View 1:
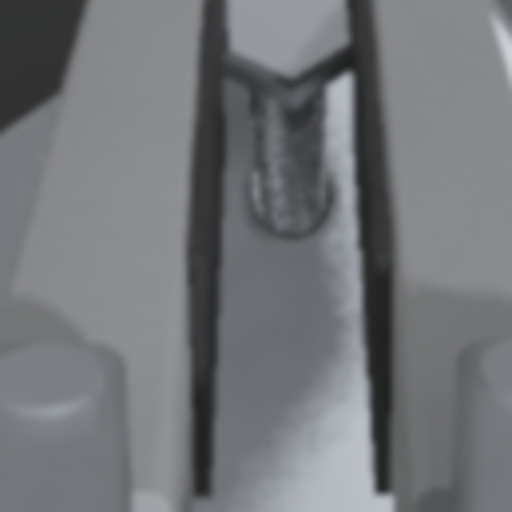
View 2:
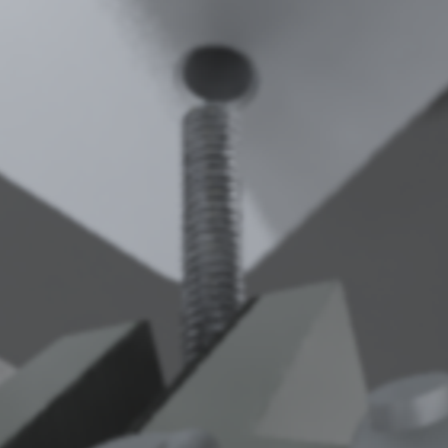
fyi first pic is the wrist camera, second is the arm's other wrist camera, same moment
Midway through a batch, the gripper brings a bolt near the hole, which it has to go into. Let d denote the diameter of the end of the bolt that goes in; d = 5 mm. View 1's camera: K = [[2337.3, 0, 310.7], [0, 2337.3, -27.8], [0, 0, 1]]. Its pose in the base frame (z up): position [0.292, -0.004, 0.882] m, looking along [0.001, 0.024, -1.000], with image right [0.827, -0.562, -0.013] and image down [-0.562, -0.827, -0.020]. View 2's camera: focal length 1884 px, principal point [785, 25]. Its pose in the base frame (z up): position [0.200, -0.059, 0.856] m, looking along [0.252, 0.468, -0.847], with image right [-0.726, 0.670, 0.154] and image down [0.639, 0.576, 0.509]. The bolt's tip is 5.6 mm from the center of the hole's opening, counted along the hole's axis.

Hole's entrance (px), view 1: [291, 199]
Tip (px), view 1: [289, 202]
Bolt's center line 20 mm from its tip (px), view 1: [288, 100]
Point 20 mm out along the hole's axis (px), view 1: [285, 223]
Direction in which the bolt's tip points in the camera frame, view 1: [0.00, 0.41, 0.91]
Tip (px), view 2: [211, 116]
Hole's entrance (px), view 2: [216, 79]
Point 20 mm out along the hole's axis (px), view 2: [191, 214]
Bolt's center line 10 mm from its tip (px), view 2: [212, 217]
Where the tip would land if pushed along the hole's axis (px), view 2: [217, 81]
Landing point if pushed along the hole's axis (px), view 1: [291, 196]

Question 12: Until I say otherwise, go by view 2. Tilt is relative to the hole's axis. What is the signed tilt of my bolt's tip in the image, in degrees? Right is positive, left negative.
-8.9°

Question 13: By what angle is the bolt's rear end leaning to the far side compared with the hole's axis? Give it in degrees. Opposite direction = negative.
21.3
